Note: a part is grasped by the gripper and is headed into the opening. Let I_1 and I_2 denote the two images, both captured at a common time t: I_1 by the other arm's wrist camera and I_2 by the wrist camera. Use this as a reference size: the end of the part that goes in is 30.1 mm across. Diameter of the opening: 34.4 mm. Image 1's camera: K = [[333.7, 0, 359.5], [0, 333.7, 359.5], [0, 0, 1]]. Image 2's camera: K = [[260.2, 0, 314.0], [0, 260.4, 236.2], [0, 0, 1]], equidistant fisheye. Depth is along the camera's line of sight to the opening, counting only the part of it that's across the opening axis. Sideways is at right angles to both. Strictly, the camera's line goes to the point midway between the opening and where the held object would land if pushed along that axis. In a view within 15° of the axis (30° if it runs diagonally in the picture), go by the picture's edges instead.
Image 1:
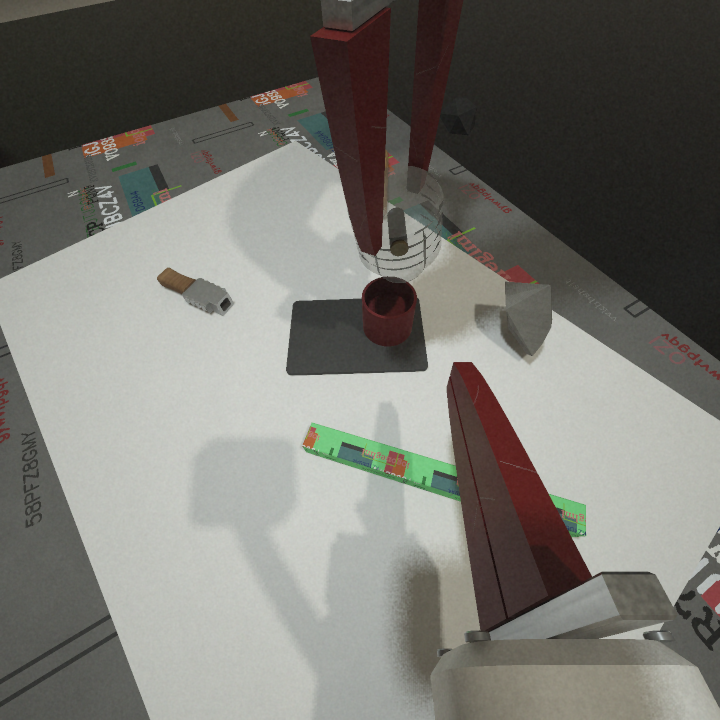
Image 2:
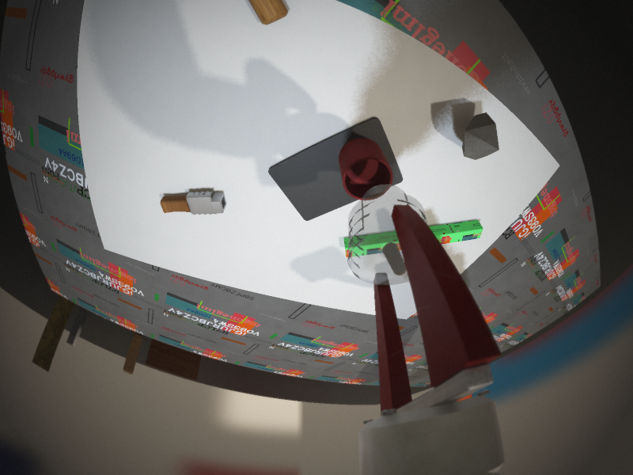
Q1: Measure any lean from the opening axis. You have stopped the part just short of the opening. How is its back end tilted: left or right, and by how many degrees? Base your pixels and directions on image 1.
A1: Left, 8°
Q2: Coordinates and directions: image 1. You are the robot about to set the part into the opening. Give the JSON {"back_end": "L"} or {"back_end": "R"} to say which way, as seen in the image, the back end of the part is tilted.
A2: {"back_end": "L"}
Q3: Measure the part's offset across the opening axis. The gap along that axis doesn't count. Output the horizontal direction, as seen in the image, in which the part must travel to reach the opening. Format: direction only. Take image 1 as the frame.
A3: left
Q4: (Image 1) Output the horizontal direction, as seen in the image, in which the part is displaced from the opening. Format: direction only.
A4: right
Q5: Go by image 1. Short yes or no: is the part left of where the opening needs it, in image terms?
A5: No
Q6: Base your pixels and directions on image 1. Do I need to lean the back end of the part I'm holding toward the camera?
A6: No.
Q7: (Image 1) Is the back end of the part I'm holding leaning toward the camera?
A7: Yes.
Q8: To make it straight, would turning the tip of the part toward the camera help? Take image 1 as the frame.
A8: Yes
